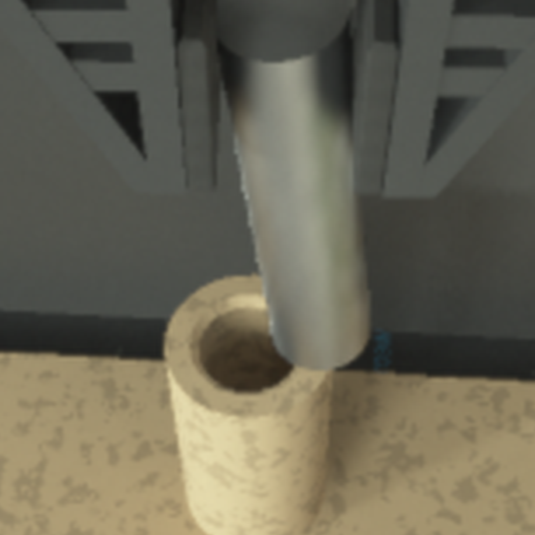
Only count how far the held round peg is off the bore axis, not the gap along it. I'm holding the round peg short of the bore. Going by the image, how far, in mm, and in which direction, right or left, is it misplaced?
7.6 mm, right
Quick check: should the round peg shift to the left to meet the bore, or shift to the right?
It should shift to the left.
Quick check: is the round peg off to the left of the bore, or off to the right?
It's off to the right.
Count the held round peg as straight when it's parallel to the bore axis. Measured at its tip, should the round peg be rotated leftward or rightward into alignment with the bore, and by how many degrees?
Leftward, 5°
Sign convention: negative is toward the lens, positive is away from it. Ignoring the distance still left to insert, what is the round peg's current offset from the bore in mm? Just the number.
1.6
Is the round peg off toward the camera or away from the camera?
away from the camera
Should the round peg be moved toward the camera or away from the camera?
toward the camera
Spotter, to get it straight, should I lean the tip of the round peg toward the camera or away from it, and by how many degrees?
Toward the camera, 2°
